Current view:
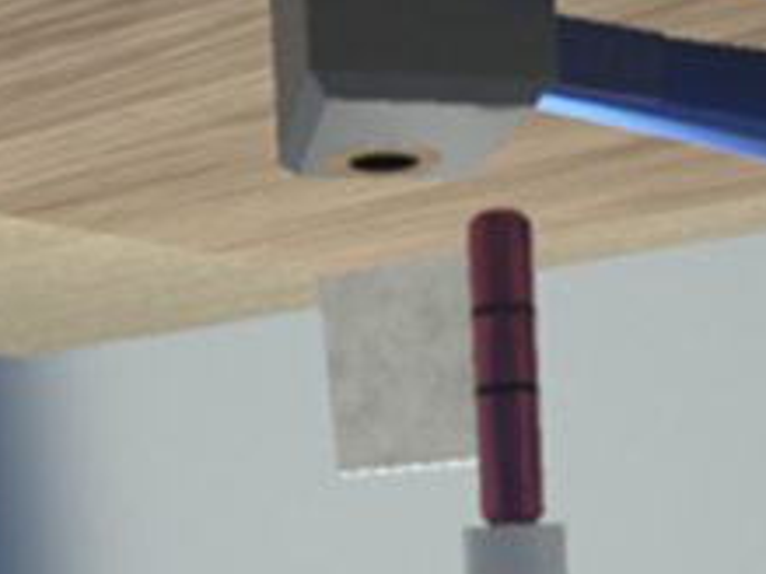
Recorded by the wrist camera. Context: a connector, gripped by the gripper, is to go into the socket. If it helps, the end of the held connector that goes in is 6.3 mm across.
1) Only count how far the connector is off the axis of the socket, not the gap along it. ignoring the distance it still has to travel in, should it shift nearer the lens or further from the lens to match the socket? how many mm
further from the lens, 2.1 mm
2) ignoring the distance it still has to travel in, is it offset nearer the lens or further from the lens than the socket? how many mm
nearer the lens, 2.1 mm
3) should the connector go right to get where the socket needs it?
no
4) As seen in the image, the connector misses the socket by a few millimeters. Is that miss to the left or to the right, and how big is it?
To the right, 11.0 mm
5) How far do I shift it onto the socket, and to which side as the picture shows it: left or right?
11.0 mm to the left
